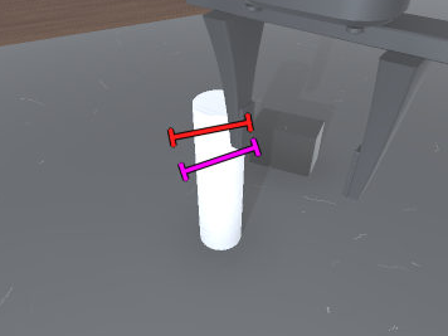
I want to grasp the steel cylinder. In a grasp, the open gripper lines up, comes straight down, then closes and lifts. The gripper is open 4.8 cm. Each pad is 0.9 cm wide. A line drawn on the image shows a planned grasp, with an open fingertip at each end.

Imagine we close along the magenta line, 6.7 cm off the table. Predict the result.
It's held firmly, and lifts cleanly.
